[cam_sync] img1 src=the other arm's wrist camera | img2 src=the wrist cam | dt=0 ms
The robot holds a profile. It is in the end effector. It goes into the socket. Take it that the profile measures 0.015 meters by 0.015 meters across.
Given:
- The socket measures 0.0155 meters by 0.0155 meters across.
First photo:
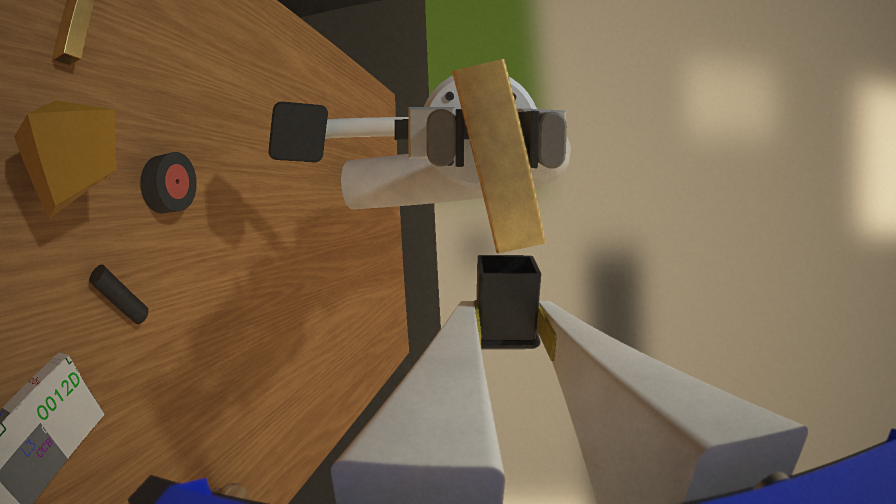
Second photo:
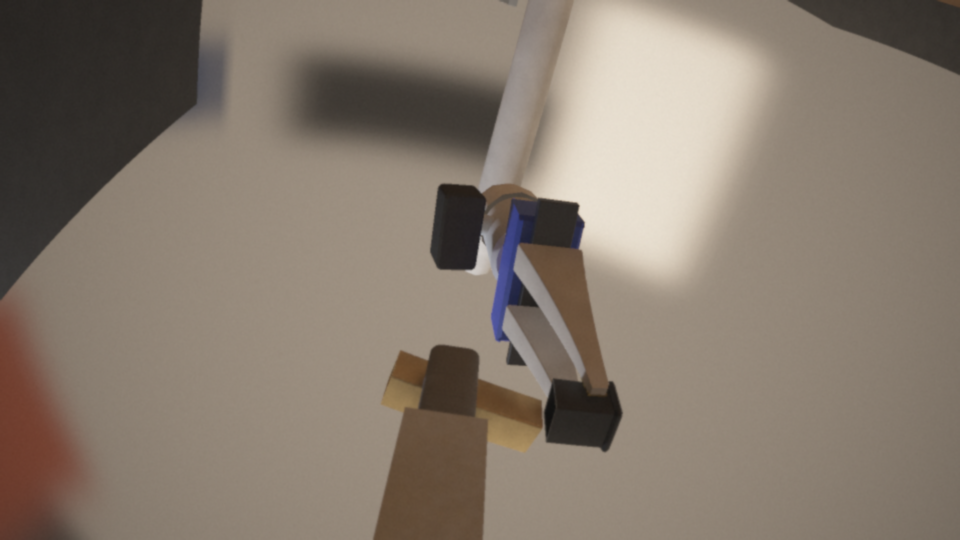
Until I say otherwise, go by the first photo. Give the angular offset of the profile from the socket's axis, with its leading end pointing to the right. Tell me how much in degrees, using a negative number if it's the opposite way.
14.3
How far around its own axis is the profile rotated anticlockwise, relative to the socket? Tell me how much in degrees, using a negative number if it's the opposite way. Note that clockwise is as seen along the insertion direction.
-3.8
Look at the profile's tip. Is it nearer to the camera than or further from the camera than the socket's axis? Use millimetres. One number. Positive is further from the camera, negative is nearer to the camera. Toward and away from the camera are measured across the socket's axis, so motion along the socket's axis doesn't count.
6
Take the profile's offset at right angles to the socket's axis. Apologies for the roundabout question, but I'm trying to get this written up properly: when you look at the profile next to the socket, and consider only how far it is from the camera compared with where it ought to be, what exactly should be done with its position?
Move it closer to the camera
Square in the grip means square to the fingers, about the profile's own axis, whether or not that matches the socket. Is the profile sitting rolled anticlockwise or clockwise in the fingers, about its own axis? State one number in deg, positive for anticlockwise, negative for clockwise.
-3.8
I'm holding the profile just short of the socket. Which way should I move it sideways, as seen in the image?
Left.
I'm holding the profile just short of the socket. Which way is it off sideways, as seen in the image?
Right.
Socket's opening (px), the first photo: (507, 264)
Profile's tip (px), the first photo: (519, 241)
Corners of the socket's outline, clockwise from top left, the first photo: (481, 256), (529, 256), (537, 273), (483, 273)
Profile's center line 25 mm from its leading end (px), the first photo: (502, 162)
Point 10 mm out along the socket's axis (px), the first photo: (509, 232)
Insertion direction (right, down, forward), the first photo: [0.00, 0.95, 0.30]
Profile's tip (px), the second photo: (533, 426)
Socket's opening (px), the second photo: (549, 410)
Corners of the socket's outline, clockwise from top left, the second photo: (552, 381), (556, 407), (546, 439), (544, 412)
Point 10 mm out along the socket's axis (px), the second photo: (523, 407)
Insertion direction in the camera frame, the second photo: [0.99, 0.15, 0.02]
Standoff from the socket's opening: 6 mm
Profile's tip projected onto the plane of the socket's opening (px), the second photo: (548, 428)
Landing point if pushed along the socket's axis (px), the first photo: (518, 258)
